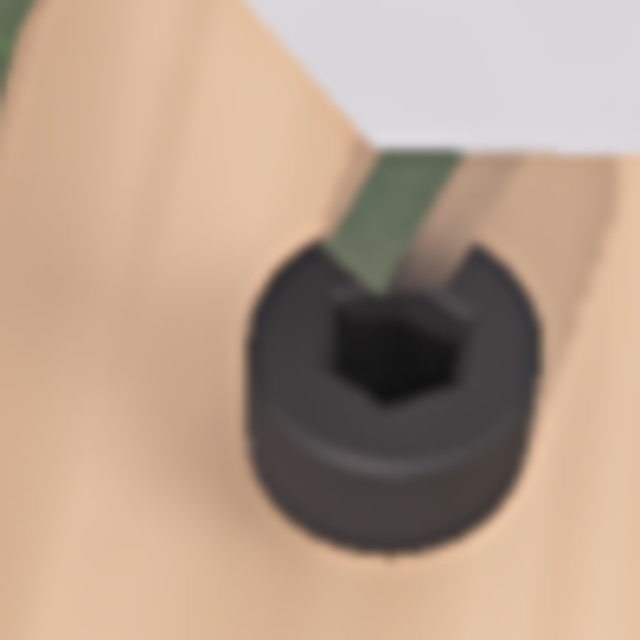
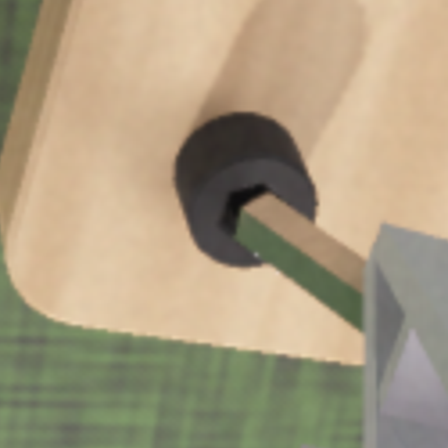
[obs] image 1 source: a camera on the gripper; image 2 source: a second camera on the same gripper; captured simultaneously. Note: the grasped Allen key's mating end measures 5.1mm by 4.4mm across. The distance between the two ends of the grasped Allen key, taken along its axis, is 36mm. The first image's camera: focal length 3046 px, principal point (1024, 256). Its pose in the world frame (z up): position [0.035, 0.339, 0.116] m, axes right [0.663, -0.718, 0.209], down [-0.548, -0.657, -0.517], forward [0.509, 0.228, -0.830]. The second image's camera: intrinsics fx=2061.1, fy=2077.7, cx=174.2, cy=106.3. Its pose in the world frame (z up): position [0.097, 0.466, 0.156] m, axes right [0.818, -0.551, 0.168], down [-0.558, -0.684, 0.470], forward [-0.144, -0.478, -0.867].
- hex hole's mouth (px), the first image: (396, 338)
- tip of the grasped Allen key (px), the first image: (384, 245)
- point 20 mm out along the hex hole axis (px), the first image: (421, 15)
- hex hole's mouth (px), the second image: (253, 214)
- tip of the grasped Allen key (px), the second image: (259, 222)
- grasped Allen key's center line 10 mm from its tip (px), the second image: (331, 273)
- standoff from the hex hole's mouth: 3.9 mm
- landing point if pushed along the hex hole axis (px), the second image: (249, 196)
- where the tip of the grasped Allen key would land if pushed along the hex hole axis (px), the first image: (381, 301)
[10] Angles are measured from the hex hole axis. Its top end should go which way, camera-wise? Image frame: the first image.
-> Toward the camera.
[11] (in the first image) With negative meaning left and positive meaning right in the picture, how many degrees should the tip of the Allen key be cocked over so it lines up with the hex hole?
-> 18°
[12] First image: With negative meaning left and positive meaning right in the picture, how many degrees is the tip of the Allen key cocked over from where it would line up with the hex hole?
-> -18°
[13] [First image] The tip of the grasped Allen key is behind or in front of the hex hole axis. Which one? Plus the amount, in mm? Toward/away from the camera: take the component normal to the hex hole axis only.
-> 1.5 mm behind
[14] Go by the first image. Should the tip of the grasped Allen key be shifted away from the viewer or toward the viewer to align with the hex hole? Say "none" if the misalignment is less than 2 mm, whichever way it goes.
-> none
